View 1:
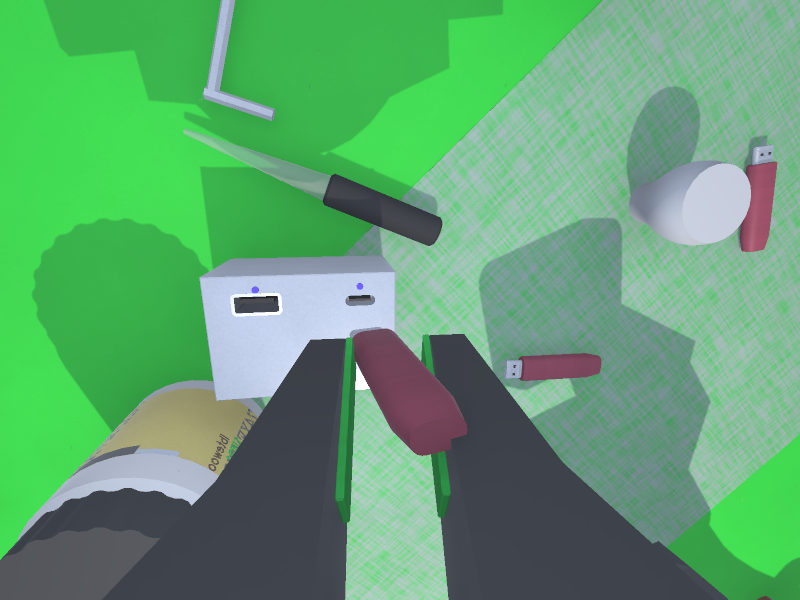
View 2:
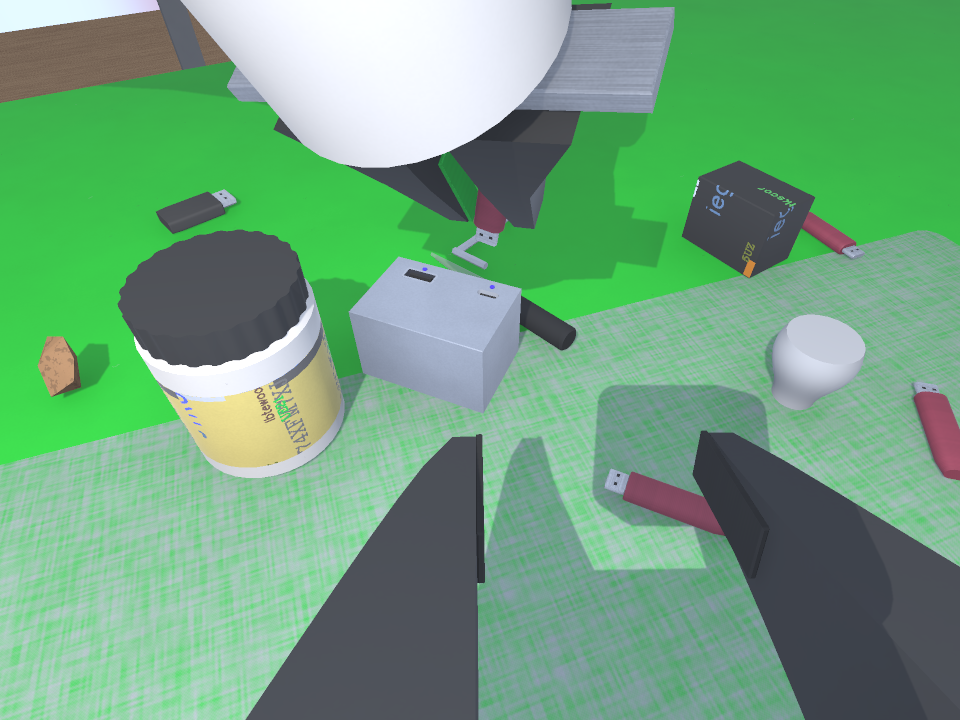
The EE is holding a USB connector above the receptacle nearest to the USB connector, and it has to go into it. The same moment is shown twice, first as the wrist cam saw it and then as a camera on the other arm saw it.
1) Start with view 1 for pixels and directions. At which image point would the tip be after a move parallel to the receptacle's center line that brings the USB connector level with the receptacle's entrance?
(360, 305)
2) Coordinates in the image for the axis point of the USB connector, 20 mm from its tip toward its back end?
(390, 366)
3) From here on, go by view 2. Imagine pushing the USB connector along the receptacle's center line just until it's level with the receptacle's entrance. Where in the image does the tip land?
(486, 296)
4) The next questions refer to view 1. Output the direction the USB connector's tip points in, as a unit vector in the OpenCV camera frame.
[-0.31, -0.25, 0.92]
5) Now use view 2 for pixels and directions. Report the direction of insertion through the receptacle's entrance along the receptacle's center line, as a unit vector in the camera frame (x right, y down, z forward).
[0.01, 0.70, 0.72]
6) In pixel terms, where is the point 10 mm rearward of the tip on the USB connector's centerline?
(489, 218)
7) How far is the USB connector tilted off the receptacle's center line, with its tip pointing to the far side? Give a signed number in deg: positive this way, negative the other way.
4
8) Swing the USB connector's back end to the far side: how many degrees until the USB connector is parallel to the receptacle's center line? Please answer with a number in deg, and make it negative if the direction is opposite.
4
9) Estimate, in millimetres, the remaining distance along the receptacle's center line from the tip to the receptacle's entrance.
25.1 mm
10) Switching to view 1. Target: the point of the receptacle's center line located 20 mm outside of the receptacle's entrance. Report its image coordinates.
(364, 320)
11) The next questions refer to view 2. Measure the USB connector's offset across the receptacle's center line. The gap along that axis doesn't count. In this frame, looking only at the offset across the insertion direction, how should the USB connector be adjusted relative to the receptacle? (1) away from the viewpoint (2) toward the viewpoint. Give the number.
1
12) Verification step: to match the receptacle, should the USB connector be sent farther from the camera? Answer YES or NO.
YES
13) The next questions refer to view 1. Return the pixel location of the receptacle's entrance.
(360, 300)
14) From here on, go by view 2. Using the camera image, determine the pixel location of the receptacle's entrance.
(487, 293)
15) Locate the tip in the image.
(485, 241)
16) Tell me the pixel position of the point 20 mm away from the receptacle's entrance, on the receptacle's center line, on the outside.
(487, 251)
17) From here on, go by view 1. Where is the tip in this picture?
(366, 332)
